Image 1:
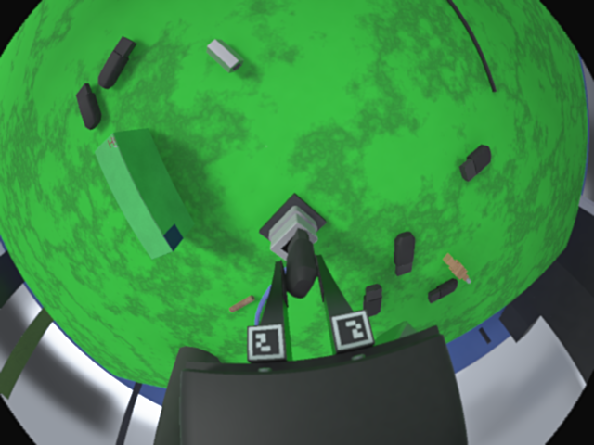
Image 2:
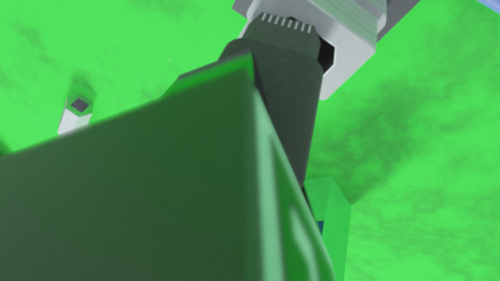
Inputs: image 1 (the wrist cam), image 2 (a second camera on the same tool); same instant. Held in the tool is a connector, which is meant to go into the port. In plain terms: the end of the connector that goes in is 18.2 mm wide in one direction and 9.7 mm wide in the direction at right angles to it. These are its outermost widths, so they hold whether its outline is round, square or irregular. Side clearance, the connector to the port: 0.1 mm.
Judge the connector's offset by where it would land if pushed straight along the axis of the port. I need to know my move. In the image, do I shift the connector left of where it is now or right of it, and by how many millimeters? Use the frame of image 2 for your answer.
Right of it, 5 mm

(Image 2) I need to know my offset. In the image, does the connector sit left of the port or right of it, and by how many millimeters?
Left of it, 5 mm

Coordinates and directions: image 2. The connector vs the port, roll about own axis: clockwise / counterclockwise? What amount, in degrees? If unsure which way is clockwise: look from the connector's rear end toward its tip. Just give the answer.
counterclockwise, 20°

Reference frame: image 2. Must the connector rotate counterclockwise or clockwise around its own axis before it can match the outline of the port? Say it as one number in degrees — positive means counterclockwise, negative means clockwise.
-20

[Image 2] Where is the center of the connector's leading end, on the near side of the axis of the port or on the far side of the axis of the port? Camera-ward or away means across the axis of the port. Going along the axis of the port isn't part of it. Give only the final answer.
near side

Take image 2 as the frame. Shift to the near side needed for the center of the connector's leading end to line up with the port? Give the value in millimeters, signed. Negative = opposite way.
-1

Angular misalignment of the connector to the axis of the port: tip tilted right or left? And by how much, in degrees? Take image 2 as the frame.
left, 3°

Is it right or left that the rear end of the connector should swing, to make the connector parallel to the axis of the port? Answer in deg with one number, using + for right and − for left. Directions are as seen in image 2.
-3
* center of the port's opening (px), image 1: (293, 244)
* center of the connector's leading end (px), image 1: (298, 240)
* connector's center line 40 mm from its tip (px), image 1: (301, 279)
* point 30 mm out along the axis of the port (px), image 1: (296, 270)
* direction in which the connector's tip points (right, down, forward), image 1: [0.00, -0.48, 0.88]
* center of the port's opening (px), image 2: (301, 46)
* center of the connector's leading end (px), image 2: (283, 36)
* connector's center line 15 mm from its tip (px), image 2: (271, 71)
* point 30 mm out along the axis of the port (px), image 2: (272, 125)
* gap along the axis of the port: 1 mm
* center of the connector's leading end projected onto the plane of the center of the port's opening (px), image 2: (284, 35)
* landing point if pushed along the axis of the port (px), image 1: (298, 239)
